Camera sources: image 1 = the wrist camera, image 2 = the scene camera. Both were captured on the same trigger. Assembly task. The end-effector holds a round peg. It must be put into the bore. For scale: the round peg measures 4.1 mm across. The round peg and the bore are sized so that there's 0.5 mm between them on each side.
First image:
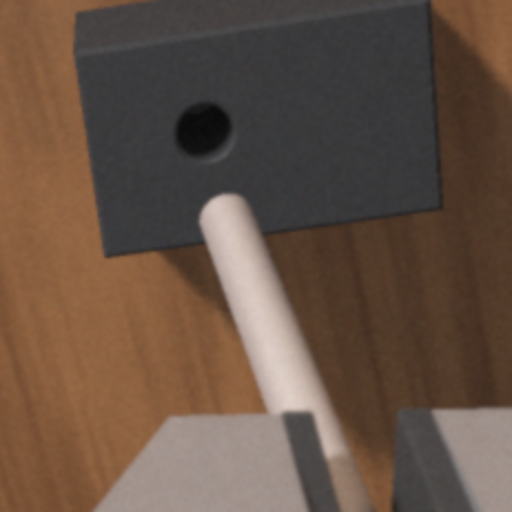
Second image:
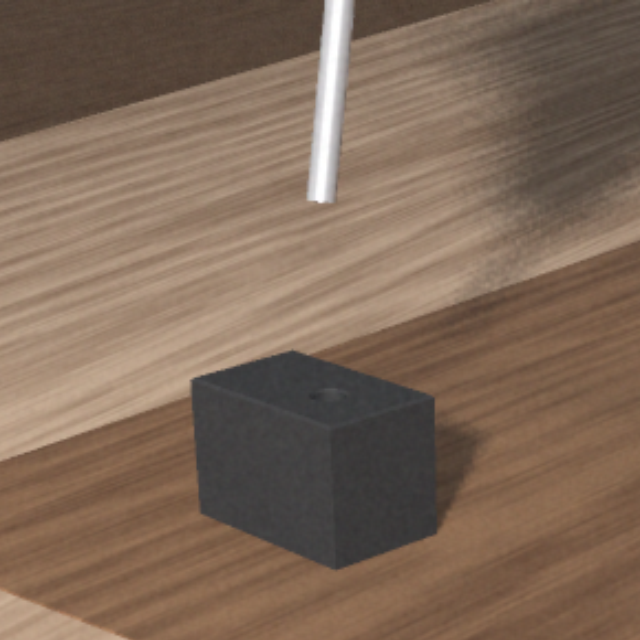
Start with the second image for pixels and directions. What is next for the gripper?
Swing the round peg's back end 8° to the left and 14° toward the viewer, pivoting on its tip. Then slide it straight in.
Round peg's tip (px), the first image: (226, 217)
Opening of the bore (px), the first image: (205, 133)
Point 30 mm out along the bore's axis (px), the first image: (229, 227)
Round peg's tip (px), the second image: (321, 201)
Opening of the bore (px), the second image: (329, 394)
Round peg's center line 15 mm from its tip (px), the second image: (332, 87)
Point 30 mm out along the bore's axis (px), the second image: (320, 181)
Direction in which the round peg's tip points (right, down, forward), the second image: [-0.11, 0.96, 0.26]
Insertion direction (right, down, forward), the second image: [0.02, 0.87, 0.50]
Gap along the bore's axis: 27 mm
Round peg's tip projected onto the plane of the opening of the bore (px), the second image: (329, 395)
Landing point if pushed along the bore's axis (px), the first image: (204, 133)
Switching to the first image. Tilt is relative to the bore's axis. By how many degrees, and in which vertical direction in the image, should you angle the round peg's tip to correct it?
14° down
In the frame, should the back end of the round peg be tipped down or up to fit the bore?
up
